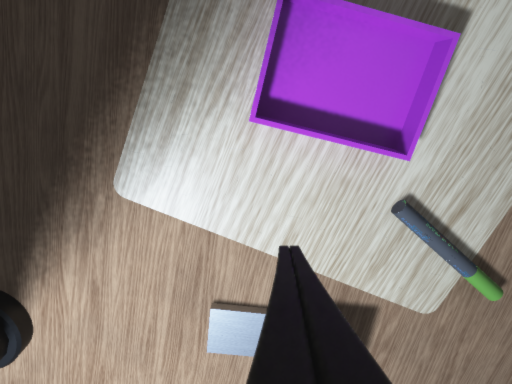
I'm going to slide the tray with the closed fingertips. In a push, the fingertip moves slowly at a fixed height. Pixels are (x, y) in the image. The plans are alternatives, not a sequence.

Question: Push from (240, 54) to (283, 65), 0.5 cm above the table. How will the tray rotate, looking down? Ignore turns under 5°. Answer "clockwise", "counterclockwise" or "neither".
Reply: neither

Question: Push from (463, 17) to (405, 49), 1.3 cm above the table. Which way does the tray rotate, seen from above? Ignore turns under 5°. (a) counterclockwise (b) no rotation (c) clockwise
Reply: c

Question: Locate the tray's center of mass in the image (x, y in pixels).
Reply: (344, 79)

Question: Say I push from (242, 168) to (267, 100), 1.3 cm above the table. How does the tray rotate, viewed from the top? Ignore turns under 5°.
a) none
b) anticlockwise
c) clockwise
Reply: c

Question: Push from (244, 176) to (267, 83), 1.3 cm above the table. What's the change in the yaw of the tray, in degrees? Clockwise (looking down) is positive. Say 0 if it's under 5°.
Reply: 21

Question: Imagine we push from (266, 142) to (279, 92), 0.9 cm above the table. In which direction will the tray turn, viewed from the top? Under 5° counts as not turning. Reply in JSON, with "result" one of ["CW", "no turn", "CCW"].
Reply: {"result": "CW"}
